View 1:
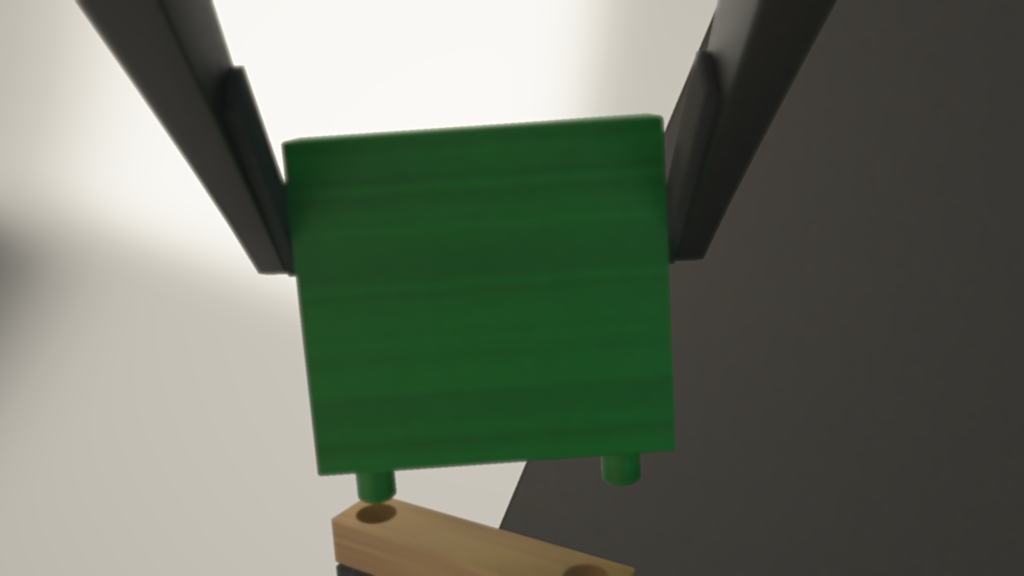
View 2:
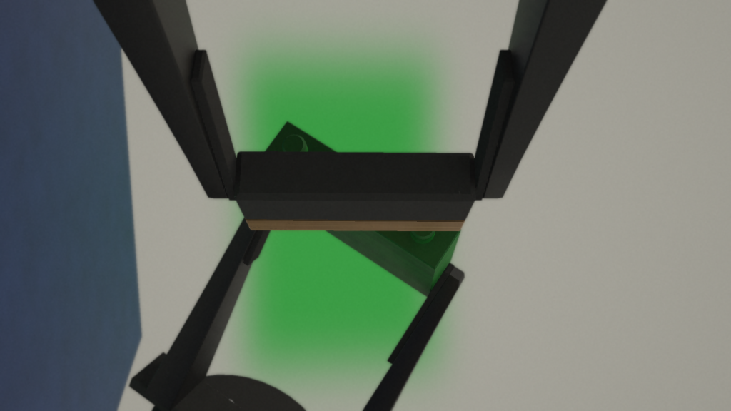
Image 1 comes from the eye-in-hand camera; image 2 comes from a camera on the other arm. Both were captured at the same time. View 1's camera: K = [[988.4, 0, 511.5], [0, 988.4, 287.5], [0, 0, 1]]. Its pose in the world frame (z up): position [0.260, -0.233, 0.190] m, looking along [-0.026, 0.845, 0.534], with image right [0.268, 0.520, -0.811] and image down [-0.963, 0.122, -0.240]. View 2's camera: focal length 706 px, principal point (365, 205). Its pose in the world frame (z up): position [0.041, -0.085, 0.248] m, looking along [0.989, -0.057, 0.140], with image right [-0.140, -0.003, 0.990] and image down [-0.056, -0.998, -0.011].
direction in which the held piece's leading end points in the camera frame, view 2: [-0.05, -0.27, -0.96]
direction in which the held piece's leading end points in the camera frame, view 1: [0.07, 0.98, 0.20]
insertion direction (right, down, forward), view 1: [0.04, 0.96, 0.27]
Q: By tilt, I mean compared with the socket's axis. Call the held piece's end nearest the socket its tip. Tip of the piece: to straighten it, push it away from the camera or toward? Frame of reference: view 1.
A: Away
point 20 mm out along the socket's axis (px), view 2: (355, 231)
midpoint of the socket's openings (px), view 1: (474, 543)
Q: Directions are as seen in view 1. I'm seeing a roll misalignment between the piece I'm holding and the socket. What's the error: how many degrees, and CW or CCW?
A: 34° CCW
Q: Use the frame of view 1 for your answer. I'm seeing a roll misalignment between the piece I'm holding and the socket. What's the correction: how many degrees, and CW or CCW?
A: 34° CW
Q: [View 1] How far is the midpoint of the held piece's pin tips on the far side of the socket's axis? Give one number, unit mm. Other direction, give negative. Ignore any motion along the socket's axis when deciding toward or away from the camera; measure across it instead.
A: 7
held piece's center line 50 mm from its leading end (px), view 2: (366, 229)
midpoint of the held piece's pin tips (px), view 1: (499, 488)
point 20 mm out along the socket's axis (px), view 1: (467, 428)
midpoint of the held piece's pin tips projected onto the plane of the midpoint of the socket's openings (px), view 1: (501, 519)
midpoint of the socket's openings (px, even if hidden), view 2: (355, 208)
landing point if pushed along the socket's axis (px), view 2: (356, 176)
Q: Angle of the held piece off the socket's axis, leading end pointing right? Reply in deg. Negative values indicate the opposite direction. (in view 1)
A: 1
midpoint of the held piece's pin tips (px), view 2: (356, 184)
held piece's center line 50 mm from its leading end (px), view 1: (477, 189)
